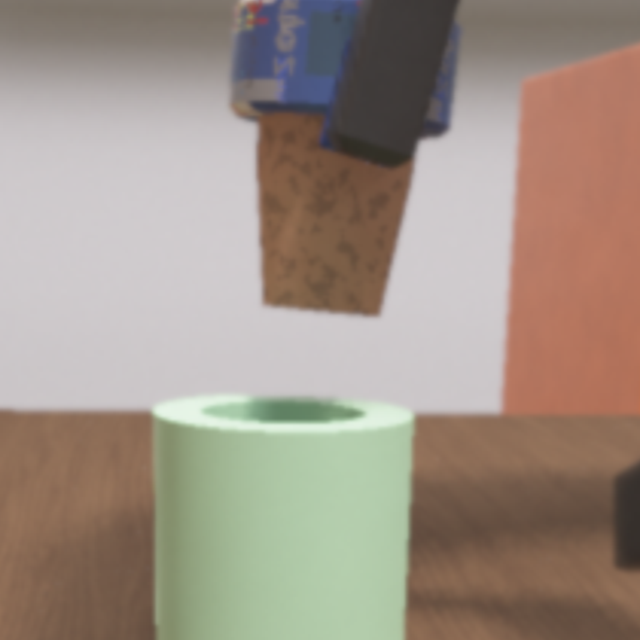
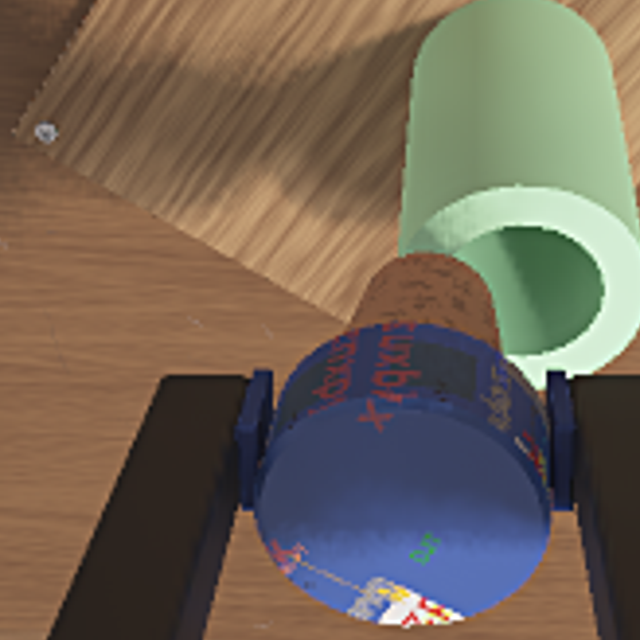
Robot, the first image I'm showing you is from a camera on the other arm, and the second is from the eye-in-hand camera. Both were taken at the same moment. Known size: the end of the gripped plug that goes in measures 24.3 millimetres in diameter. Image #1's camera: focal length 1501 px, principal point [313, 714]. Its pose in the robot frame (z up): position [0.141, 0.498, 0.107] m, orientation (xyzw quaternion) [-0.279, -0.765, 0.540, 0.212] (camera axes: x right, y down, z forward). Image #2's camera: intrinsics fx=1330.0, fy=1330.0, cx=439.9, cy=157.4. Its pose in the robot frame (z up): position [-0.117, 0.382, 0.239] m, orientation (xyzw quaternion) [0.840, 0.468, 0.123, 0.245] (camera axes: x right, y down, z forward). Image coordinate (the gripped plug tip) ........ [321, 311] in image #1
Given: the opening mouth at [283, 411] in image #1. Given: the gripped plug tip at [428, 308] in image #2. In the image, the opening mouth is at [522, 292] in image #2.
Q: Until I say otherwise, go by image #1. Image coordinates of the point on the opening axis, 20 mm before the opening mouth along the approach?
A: [285, 273]

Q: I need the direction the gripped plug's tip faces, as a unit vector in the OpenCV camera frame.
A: [-0.09, 0.96, 0.27]

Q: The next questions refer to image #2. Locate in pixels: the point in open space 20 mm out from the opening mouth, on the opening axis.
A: [526, 380]

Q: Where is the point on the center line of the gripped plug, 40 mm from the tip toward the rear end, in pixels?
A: [403, 502]

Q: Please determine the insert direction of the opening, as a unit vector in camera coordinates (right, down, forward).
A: [0.02, -0.53, 0.85]

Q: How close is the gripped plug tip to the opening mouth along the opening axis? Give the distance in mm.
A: 13.8 mm

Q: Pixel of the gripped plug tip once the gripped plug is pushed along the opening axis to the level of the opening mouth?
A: [431, 250]

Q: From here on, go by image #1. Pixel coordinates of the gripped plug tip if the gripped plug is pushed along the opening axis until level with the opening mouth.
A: [319, 400]

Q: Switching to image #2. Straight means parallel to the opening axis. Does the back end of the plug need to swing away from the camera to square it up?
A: Yes

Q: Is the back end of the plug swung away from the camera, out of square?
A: No

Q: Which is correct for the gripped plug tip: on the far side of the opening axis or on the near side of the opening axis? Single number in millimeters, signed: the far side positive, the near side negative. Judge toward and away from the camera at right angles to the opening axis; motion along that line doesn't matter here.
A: -7.9

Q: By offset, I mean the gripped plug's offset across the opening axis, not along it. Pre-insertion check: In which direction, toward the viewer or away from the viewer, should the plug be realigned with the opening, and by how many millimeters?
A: Away from the viewer, 7.9 mm

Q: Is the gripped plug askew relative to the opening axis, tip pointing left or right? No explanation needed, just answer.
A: right

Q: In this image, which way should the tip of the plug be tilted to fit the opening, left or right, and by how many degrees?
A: Left, 2.3 degrees

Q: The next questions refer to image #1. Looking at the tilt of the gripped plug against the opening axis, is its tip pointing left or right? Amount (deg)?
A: left, 4.1°

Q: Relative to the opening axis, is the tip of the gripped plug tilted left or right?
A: left

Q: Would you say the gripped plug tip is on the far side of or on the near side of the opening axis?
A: far side

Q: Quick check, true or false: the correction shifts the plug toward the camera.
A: True
